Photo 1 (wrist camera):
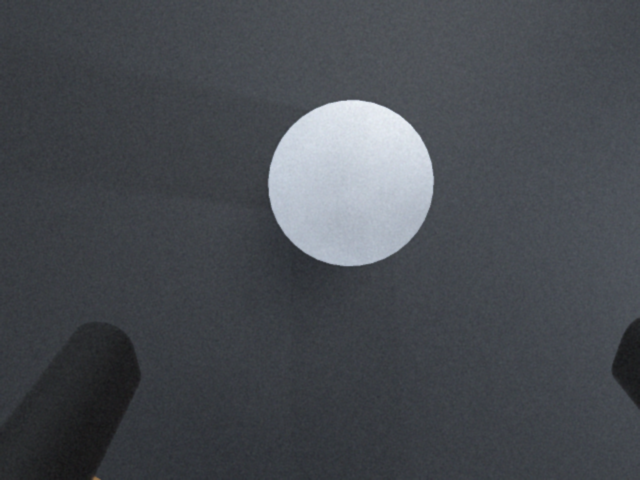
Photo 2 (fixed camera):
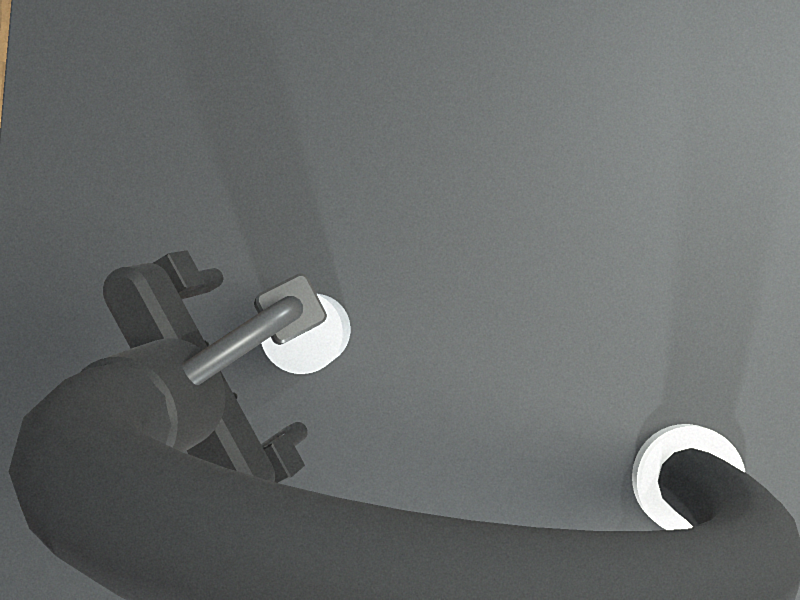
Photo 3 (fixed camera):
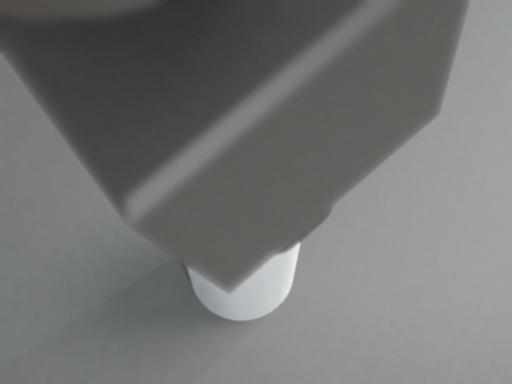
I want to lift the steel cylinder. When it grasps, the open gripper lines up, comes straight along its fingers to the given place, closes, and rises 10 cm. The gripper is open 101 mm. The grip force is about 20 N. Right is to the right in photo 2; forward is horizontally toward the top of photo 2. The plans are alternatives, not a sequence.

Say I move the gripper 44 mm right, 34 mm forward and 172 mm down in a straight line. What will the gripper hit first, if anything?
The steel cylinder

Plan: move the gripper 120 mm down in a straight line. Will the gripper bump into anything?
No.
